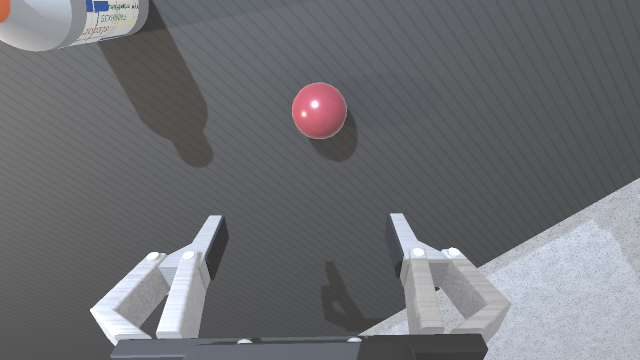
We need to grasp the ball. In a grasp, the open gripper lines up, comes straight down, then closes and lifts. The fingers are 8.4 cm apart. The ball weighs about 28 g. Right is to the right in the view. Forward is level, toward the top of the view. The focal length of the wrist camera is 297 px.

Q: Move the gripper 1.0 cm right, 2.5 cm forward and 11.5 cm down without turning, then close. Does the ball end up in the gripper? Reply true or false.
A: true

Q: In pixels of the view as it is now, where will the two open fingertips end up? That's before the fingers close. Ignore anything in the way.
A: (270, 111) and (372, 110)

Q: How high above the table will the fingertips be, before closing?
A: 2.4 cm

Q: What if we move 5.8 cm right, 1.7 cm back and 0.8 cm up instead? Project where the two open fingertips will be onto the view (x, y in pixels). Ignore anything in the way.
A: (337, 260) and (493, 257)

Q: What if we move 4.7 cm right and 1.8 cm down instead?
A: (316, 205) and (460, 203)
